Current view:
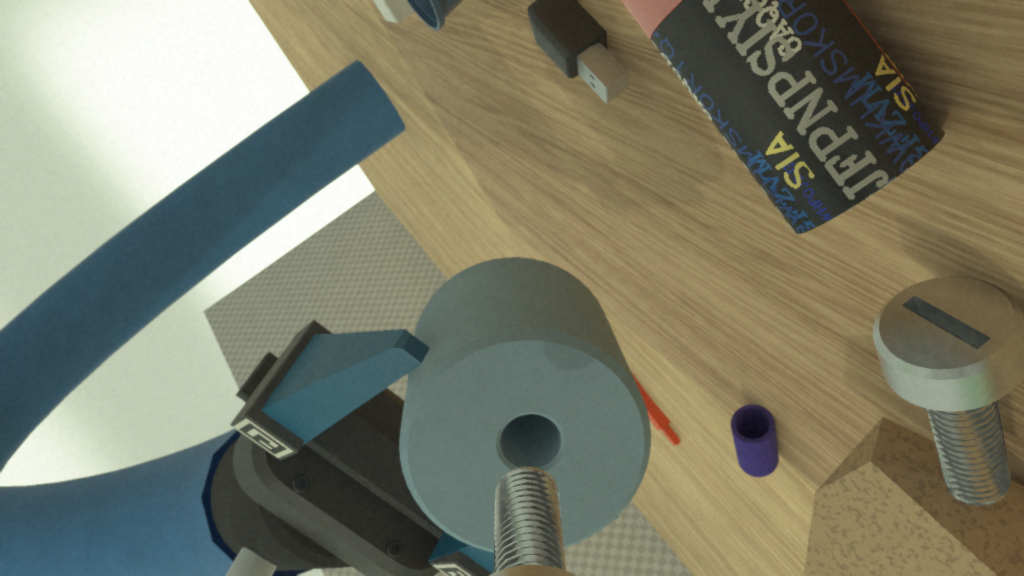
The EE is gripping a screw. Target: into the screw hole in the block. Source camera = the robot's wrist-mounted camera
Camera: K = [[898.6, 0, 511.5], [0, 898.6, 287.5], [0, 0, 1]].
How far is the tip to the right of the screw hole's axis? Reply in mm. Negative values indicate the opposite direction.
-2.1

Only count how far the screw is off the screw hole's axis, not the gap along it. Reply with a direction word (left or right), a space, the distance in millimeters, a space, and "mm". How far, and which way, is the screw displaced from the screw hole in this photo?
left 2.1 mm

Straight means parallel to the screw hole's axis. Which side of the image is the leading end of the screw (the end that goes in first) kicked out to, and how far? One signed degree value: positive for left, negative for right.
-2.9°

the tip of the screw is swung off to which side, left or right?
right
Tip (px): (527, 492)
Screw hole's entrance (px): (530, 443)
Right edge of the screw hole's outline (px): (561, 439)
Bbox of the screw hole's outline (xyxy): [500, 415, 561, 471]
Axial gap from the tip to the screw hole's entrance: 18.8 mm
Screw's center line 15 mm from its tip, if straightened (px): (533, 538)
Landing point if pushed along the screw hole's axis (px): (520, 444)
